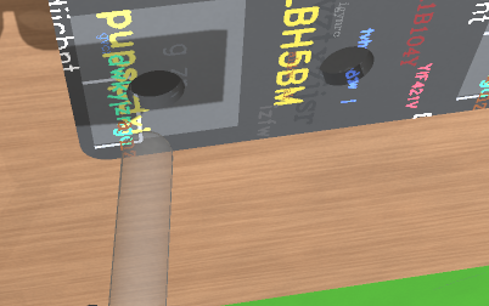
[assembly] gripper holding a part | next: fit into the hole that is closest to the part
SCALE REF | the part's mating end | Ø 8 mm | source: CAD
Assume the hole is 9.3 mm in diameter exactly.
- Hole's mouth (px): (155, 90)
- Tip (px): (148, 136)
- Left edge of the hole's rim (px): (126, 95)
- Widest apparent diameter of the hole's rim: 58 px
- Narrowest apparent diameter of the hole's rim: 38 px
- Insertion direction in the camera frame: [-0.19, -0.84, 0.51]
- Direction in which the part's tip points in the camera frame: [0.00, -0.85, 0.53]
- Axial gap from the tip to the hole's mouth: 6 mm
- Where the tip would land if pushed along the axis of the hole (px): (143, 106)
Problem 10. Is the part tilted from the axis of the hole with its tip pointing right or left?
Right
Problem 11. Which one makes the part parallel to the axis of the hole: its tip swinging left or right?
Left
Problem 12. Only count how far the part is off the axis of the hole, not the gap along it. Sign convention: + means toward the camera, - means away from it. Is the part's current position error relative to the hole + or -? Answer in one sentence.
The error is -.
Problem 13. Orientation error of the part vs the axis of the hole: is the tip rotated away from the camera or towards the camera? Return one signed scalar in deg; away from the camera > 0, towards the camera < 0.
1
